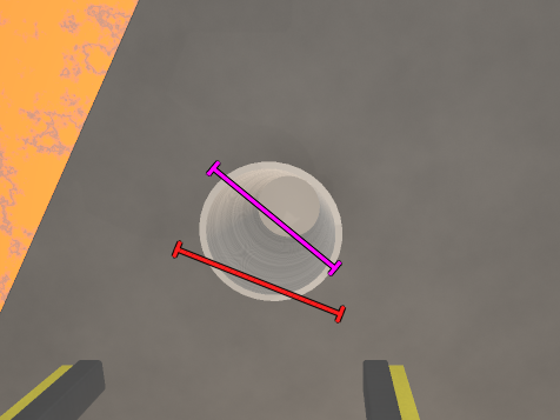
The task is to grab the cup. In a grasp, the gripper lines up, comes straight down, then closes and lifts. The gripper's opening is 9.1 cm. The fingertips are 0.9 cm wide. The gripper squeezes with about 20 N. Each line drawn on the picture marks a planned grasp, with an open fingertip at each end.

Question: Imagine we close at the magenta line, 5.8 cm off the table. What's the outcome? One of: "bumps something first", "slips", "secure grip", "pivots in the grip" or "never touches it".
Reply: secure grip
